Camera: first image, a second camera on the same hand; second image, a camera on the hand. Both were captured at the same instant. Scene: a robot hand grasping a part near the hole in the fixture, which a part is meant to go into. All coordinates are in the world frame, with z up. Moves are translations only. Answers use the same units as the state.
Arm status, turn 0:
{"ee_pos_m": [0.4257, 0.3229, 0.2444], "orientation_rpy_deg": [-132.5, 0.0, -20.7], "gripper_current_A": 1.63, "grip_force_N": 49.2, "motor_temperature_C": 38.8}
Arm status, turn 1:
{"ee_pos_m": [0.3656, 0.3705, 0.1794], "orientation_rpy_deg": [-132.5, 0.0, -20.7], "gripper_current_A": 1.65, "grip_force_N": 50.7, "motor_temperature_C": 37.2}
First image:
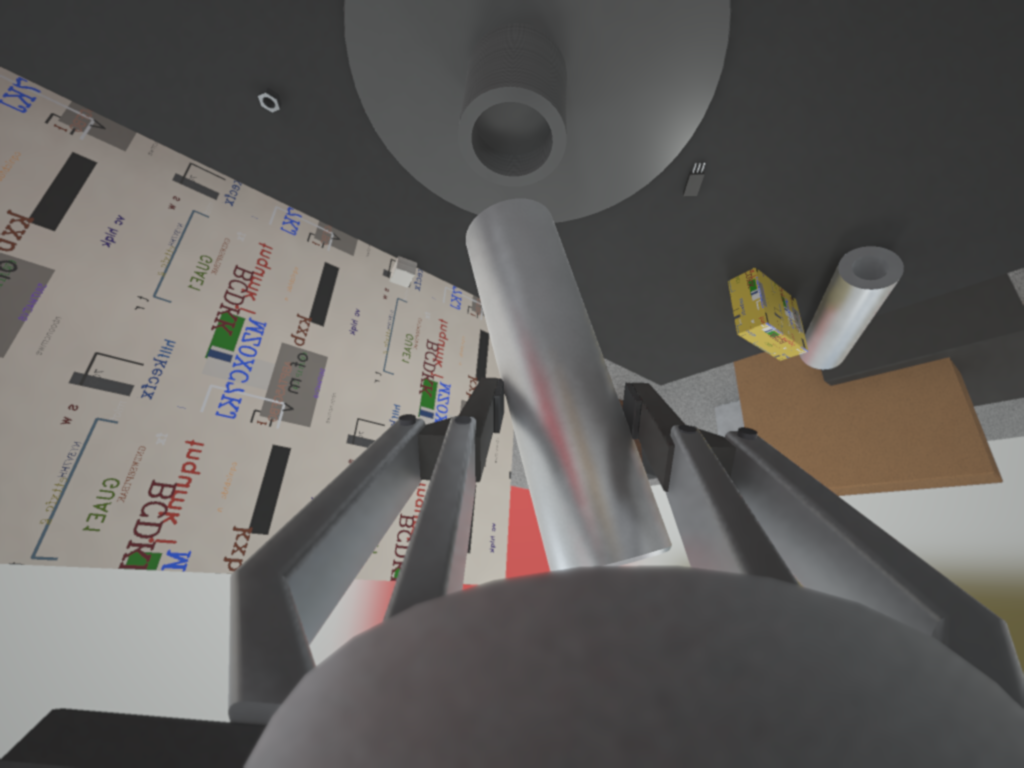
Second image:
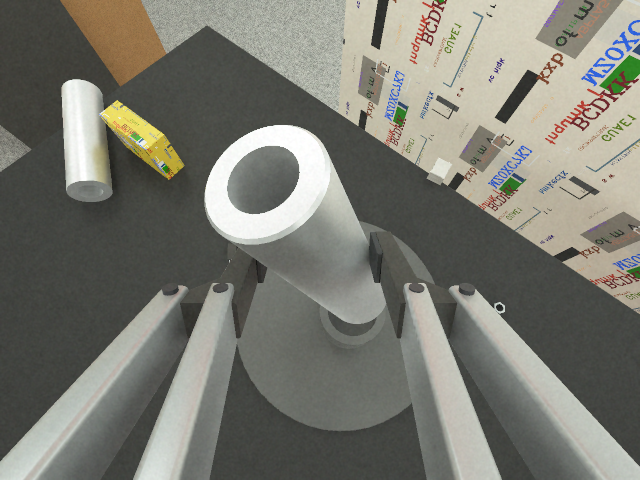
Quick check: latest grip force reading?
50.7 N
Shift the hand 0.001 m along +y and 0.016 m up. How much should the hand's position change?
[0.0000, 0.0010, 0.0160]
